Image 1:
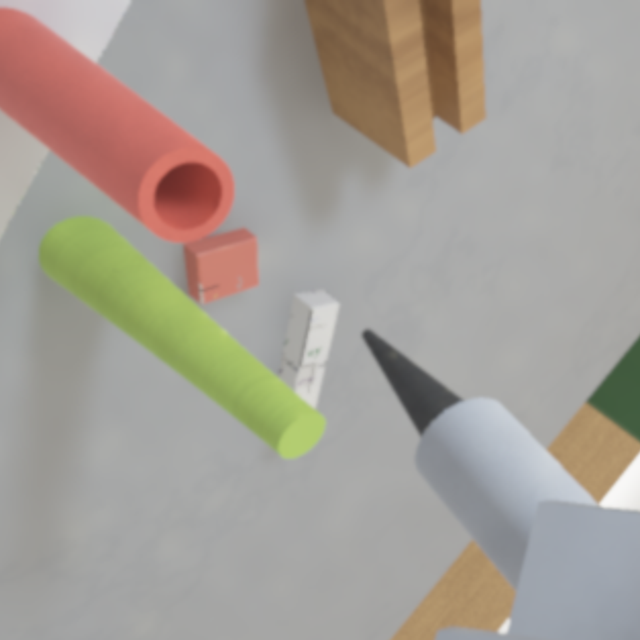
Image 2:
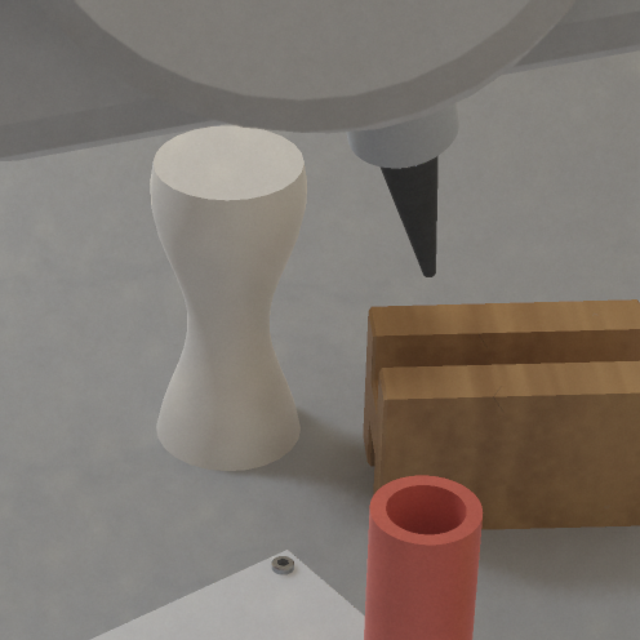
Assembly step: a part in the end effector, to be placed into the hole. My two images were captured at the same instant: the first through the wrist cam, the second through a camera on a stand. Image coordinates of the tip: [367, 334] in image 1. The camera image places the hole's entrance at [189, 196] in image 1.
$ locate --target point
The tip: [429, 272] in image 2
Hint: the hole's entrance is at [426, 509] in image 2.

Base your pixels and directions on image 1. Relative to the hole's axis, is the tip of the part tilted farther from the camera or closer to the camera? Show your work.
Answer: If it were straight, the part would be seen about 57° from end-on
It's seen about 42° from end-on
Its rear end leans 57 - 42 = 15° closer to the camera, so its tip points farther from the camera
So: farther
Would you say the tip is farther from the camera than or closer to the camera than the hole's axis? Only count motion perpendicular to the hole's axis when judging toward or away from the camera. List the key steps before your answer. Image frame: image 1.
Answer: Image 1: tip at [367, 334], hole at [189, 196]
Image 2: tip at [429, 272], hole at [426, 509]
Let g be the gap along the axis, d the offset away from image 1's camera, and s the offset downward in image 1
s ≈ -0.2 mm
In image 1 it looks 36.2 mm out along the axis: 0.69 g + 0.72 d = 36.2
In image 2 it looks -2.1 mm across the axis (right is positive): 0.85 d + 0.52 s = -2.1
Solving: g = 54.9 mm, d = -2.3 mm
So: closer
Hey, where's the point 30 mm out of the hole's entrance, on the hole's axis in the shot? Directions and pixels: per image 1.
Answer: [286, 272]
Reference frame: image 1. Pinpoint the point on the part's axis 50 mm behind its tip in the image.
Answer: [509, 493]
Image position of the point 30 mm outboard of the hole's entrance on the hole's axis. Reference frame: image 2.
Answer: [434, 382]
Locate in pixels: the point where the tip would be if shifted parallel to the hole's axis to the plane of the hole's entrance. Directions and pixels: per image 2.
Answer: [415, 511]
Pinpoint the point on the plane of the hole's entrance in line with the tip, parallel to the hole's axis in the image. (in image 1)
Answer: [182, 190]
